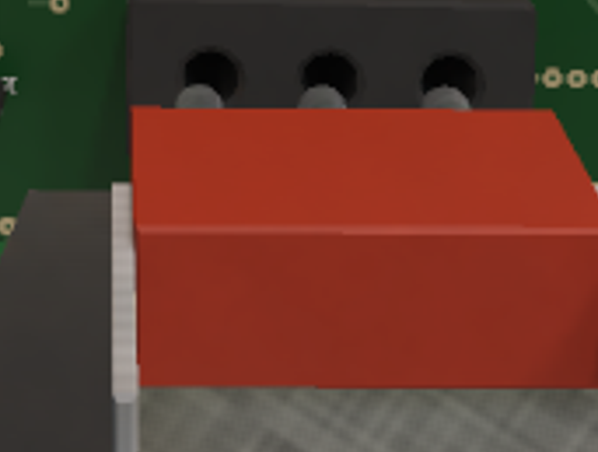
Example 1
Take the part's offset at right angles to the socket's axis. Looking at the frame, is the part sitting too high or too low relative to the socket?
Too low

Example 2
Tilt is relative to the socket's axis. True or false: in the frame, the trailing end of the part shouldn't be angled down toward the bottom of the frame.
True

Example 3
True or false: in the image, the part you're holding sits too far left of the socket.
True

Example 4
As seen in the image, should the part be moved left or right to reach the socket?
Right

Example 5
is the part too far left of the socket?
yes

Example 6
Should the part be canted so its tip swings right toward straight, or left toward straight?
Right
